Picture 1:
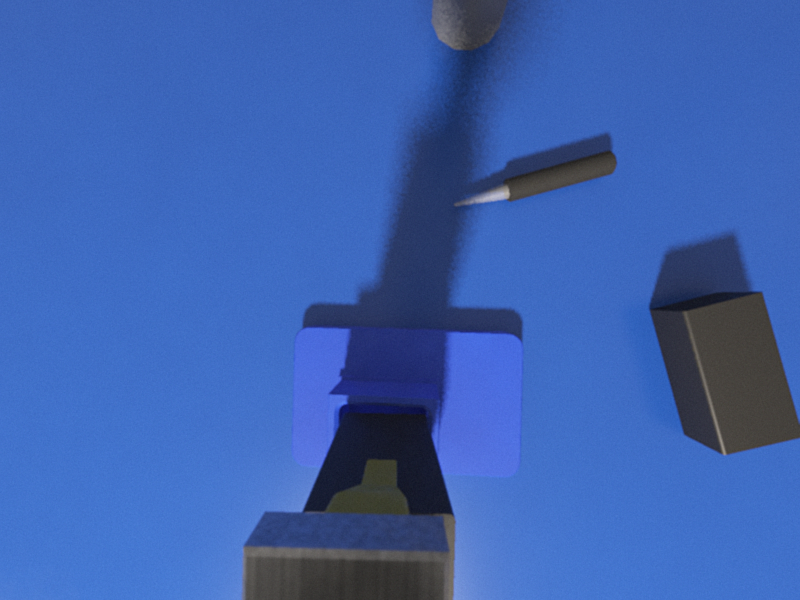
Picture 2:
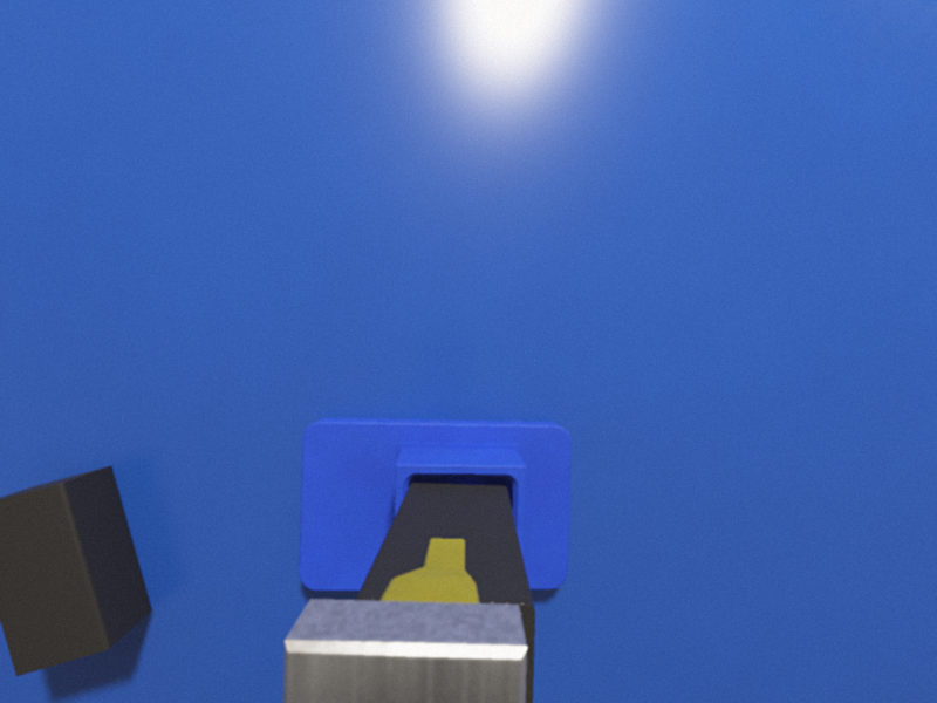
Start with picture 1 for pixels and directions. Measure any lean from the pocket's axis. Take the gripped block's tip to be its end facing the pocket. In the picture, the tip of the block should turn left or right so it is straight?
right
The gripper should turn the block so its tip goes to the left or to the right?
So the tip goes to the right.
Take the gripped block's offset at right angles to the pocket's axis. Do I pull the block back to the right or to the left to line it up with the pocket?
left
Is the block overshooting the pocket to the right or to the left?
right
